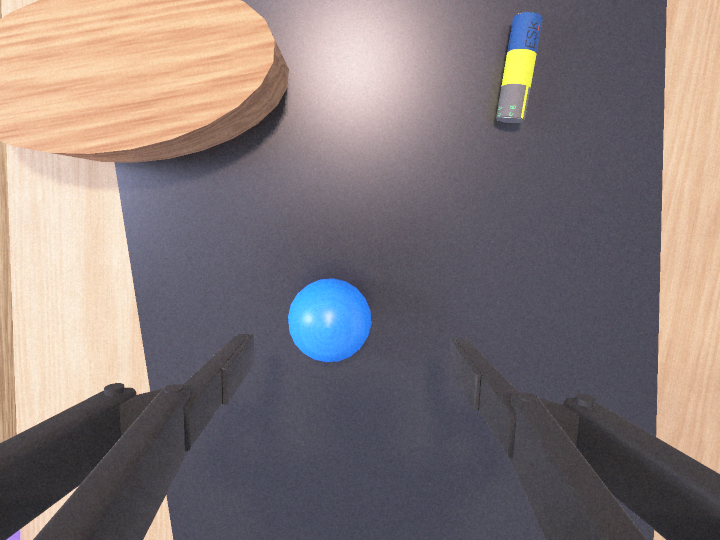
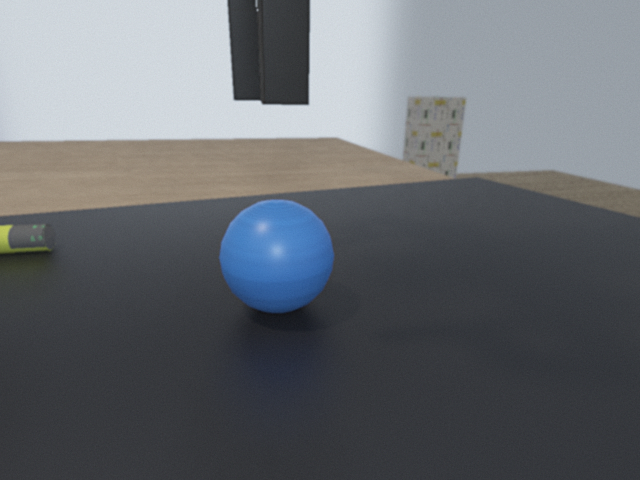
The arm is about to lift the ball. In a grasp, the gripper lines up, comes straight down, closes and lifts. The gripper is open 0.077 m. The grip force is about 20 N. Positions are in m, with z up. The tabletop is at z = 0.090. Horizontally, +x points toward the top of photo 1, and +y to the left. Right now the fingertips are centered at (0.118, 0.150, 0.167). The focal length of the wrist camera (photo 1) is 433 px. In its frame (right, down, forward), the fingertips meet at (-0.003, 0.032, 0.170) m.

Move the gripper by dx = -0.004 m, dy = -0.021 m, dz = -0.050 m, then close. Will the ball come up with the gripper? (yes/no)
no
